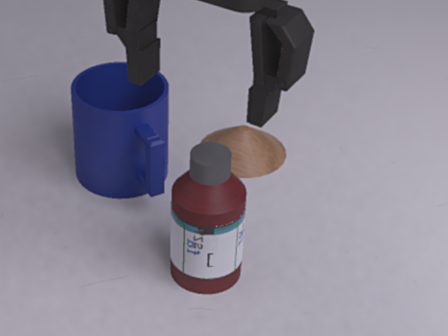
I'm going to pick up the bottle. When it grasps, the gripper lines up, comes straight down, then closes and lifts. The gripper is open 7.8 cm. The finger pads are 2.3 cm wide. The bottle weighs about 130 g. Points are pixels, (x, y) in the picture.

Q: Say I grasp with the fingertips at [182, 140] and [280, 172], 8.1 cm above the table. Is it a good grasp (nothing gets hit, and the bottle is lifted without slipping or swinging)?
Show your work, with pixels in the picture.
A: Way in: clear.
Between the pads: nothing. They close 0.4 cm to the side of it.
Answer: No.
